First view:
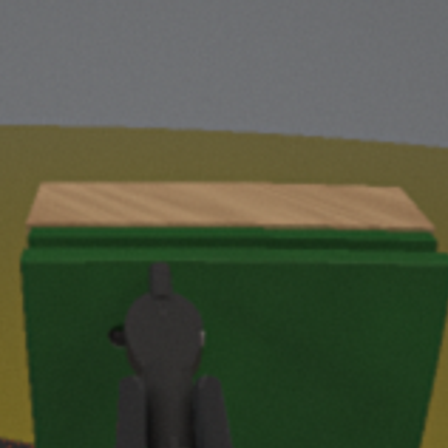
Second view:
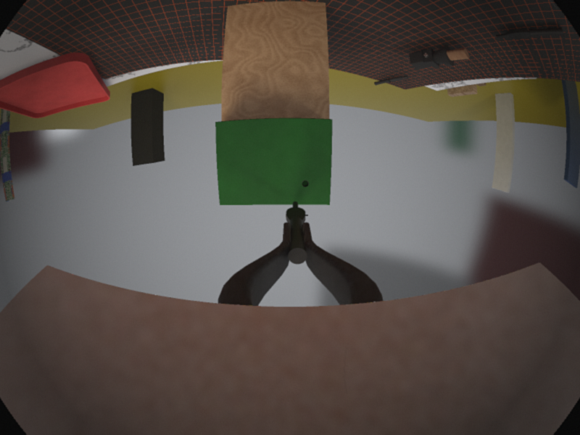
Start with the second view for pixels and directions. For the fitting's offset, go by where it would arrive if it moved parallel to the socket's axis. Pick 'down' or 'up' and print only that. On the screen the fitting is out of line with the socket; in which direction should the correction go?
up

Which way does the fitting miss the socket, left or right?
left

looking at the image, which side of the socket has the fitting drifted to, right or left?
left
